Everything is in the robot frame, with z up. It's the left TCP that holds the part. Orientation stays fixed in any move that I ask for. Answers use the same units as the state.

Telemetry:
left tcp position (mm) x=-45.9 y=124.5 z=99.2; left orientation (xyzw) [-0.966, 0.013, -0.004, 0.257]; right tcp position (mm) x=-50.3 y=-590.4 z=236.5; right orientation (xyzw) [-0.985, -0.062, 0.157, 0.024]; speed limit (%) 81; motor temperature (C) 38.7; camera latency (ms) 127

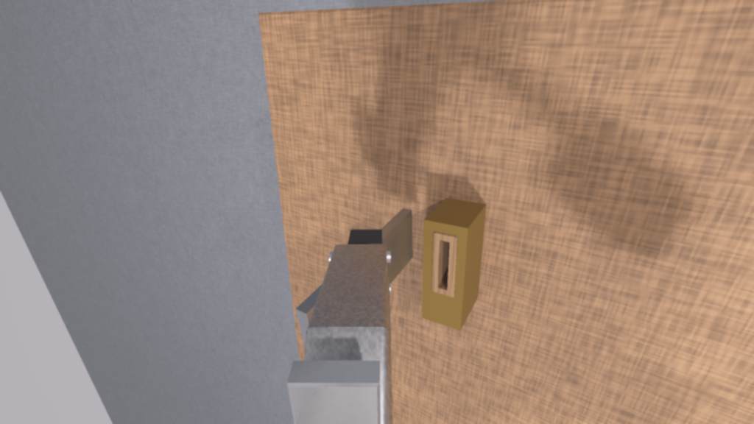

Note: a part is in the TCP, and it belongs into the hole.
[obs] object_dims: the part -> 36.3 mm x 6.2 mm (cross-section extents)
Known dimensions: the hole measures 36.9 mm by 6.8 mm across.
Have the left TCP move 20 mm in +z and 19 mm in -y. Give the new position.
x=-45.9 y=105.5 z=119.2
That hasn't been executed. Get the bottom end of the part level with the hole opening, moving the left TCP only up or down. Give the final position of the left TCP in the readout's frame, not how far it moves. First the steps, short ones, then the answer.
Now at x=-45.9 y=124.5 z=99.2
Move by x=0.0 y=0.0 z=-4.8
x: -45.9 + 0.0 = -45.9
y: 124.5 + 0.0 = 124.5
z: 99.2 - 4.8 = 94.4
Answer: x=-45.9 y=124.5 z=94.4
